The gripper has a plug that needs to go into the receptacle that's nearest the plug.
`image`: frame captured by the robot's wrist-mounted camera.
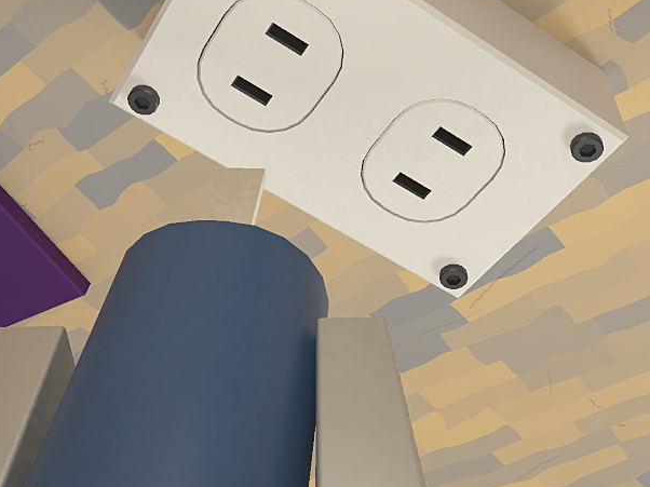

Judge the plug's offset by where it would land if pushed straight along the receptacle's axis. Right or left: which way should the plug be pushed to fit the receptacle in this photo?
It should be pushed to the left.

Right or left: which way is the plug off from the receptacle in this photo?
It's off to the right.

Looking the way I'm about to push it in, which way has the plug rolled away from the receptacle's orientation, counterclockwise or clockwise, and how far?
Counterclockwise, 35°.

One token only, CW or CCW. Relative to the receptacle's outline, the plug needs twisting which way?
CW

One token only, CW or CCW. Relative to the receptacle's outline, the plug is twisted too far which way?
CCW

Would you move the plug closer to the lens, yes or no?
No

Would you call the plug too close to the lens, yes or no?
Yes
